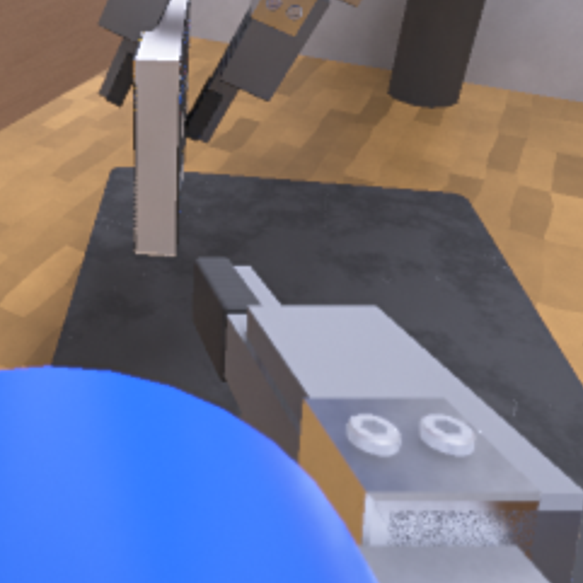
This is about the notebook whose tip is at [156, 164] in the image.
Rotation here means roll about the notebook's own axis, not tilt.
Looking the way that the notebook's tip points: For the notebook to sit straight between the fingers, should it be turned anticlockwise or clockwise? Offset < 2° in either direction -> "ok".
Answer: anticlockwise
